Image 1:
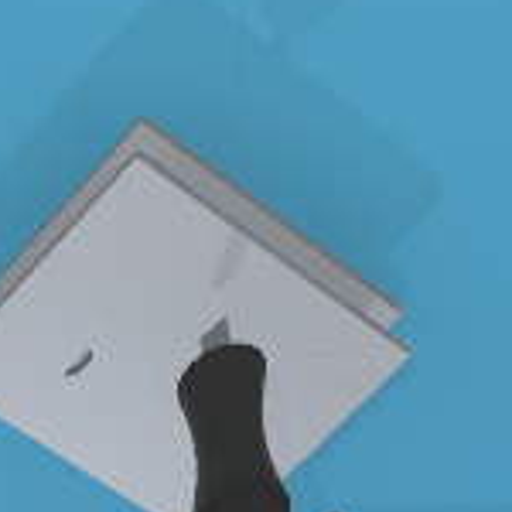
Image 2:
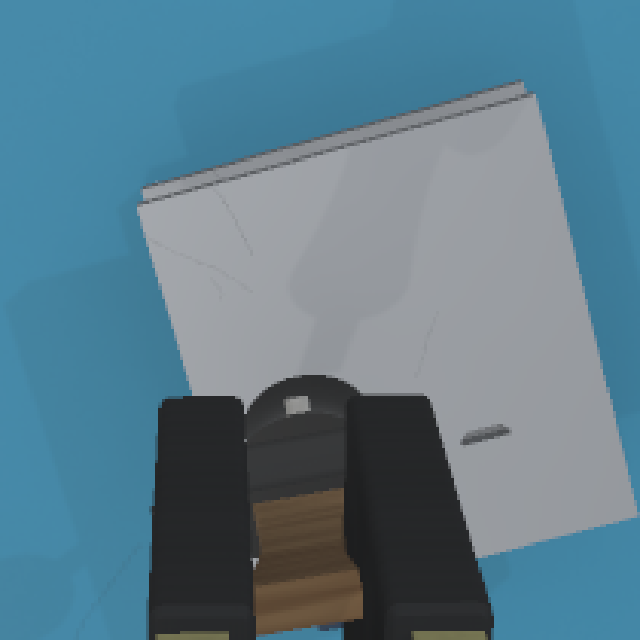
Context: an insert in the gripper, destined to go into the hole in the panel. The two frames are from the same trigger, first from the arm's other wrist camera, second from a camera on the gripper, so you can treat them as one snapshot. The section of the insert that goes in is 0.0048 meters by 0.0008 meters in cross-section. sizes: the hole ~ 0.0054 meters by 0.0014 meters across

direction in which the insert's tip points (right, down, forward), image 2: [0.06, -0.16, 0.99]
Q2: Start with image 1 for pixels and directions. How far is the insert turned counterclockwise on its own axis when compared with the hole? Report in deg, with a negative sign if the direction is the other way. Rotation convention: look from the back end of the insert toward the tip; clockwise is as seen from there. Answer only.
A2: -5
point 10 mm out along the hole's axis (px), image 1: (72, 409)
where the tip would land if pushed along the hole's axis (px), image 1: (215, 314)
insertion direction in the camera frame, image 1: [-0.07, -0.40, 0.91]
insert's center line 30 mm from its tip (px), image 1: (236, 495)
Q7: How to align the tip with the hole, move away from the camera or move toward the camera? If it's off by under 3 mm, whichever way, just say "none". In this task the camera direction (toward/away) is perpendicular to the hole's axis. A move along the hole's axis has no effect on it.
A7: away
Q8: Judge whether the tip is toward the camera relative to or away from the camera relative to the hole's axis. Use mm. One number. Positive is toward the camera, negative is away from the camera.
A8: 9.2
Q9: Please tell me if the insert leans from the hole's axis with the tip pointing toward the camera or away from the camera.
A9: toward
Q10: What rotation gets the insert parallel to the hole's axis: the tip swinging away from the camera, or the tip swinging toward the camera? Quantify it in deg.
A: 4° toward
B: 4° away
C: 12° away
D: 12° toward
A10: B
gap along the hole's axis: 3.3 mm
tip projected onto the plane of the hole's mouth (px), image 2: (306, 397)
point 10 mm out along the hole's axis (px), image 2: (495, 461)
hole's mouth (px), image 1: (80, 363)
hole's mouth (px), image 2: (484, 433)
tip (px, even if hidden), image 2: (306, 405)
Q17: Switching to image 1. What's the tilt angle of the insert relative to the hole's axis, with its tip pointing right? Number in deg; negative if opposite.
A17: -6
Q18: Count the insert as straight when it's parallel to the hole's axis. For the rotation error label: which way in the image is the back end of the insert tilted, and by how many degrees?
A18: Right, 6°
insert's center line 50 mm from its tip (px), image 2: (305, 503)
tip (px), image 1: (215, 328)
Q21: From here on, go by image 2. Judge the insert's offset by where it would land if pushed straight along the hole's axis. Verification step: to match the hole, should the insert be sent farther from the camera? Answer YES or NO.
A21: YES
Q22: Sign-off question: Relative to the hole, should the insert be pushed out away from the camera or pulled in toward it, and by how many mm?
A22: Out away from the camera, 8.5 mm
